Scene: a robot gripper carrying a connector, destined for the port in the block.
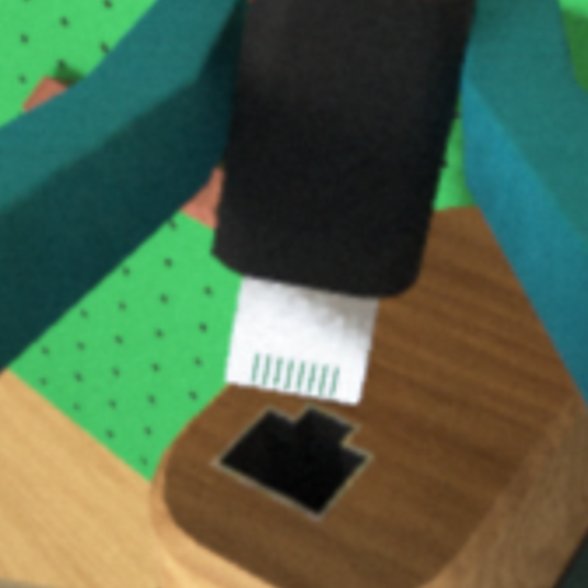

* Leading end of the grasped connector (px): [299, 365]
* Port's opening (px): [292, 460]
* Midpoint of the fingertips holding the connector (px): [366, 31]
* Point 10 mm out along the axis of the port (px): [283, 378]
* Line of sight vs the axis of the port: 43.7 degrees
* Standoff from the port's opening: 13 mm
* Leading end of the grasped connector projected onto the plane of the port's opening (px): [310, 469]
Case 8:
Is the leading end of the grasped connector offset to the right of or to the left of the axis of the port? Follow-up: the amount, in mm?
1 mm right
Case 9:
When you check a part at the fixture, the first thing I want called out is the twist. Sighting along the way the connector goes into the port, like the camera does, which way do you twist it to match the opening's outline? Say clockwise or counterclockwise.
clockwise
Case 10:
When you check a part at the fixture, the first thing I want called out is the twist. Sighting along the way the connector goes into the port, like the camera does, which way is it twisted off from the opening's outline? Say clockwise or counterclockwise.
counterclockwise
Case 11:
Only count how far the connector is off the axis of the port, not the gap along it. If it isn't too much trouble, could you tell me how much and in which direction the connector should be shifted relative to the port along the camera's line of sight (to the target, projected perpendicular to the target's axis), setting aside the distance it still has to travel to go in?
2 mm away from the camera
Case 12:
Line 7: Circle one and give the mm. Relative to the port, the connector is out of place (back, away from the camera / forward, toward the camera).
Forward, toward the camera, 2 mm
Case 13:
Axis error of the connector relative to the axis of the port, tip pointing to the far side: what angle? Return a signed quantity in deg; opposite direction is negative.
4.0
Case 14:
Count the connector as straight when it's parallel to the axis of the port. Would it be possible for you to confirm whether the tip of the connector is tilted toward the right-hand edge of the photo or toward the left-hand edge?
It is tilted toward the left-hand edge.
